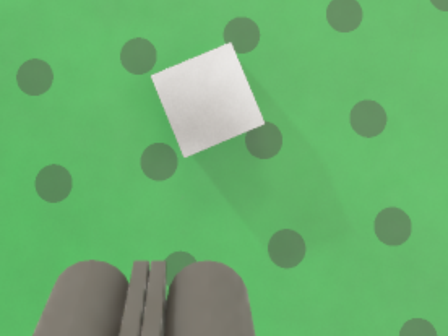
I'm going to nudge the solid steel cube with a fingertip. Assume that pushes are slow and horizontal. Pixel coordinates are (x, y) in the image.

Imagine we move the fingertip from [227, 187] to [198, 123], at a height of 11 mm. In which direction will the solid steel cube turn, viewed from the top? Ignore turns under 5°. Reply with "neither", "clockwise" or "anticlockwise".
clockwise

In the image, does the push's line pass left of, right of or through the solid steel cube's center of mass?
Left of it

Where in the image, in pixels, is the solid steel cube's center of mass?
[206, 97]

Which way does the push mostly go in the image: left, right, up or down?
up
